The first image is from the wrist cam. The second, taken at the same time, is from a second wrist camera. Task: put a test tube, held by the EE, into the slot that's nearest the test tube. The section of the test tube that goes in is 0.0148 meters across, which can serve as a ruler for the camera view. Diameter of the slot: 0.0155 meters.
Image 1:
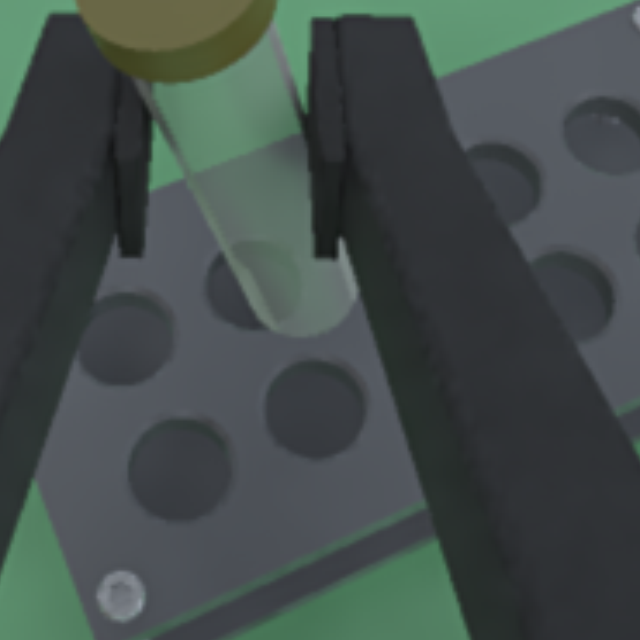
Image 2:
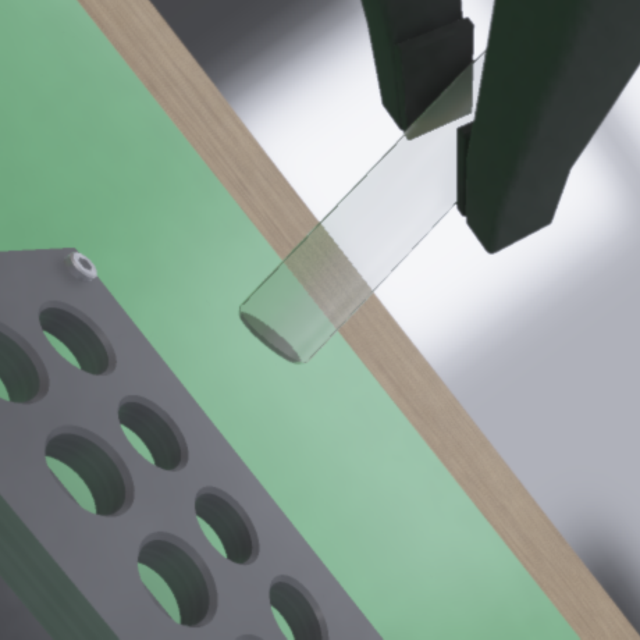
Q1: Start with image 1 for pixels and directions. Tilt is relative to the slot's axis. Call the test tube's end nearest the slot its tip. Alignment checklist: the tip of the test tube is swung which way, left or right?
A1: right
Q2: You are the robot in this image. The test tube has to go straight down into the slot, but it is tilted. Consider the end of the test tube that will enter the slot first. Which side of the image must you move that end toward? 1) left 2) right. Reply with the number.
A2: 1
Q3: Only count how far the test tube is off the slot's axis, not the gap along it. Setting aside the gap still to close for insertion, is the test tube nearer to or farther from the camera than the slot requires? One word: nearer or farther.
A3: farther
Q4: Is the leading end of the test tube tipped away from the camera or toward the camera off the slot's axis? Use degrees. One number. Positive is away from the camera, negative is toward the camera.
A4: 3
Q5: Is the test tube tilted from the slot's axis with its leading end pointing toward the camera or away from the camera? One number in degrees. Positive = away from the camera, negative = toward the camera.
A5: 3
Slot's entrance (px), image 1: [315, 406]
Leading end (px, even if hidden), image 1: [304, 287]
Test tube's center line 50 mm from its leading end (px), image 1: [227, 103]
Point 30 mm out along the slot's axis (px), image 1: [328, 334]
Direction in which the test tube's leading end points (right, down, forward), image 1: [0.20, 0.52, 0.83]
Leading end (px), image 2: [270, 338]
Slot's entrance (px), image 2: [91, 470]
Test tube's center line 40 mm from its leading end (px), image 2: [432, 166]
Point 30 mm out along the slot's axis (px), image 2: [245, 359]
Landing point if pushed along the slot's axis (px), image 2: [108, 454]
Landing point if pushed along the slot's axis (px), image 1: [293, 371]
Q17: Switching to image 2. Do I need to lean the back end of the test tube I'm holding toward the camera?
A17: Yes.
